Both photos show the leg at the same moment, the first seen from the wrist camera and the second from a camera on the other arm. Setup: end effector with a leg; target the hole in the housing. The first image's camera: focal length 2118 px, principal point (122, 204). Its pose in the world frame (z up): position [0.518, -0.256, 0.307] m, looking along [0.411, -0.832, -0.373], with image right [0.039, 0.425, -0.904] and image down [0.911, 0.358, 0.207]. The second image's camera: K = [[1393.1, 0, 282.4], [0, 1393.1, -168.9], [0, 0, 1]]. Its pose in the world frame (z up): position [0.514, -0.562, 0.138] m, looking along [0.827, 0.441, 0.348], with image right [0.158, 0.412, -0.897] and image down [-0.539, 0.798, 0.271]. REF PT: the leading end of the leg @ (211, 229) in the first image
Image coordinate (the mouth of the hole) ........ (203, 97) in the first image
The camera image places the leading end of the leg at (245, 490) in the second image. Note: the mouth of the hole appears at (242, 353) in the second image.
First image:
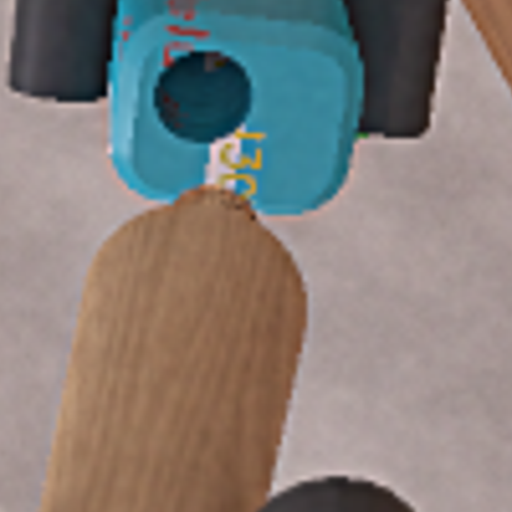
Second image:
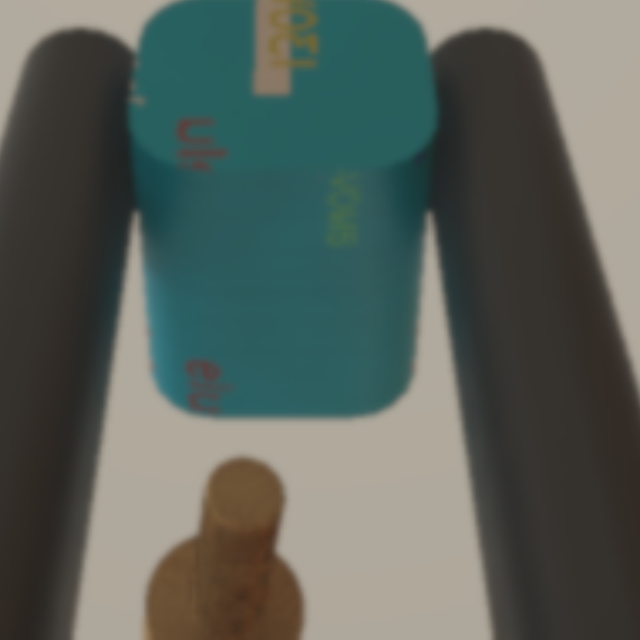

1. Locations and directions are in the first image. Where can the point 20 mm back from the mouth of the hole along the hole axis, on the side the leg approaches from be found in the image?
(211, 167)
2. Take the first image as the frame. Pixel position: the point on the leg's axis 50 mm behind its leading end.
(167, 438)
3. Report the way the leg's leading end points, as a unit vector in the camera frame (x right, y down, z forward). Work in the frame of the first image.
[0.11, -0.32, 0.94]
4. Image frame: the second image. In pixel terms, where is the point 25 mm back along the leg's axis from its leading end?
(223, 618)
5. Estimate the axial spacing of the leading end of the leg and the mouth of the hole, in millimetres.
29.4 mm
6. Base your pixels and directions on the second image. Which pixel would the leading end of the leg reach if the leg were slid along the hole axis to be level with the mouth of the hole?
(241, 331)
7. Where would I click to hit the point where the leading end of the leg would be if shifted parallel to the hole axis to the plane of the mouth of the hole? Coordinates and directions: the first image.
(198, 119)
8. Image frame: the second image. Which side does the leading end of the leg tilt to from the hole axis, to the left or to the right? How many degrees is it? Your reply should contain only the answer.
right, 8°
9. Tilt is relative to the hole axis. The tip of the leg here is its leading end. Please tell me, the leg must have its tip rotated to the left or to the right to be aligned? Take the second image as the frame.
To the left.
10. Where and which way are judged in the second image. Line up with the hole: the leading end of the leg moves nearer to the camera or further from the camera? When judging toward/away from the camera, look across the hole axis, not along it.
nearer
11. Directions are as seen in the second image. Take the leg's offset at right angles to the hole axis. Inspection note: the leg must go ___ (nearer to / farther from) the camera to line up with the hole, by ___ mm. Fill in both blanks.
Nearer to, 2.7 mm
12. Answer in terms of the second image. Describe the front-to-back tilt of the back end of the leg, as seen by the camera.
Leaning toward the camera
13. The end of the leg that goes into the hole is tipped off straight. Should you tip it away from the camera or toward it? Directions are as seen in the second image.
toward
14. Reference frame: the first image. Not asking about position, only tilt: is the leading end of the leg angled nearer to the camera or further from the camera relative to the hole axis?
further
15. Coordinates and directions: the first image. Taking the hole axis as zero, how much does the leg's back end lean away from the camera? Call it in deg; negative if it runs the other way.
-7
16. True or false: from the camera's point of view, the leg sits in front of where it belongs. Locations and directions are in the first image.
False
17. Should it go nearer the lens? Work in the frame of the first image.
Yes
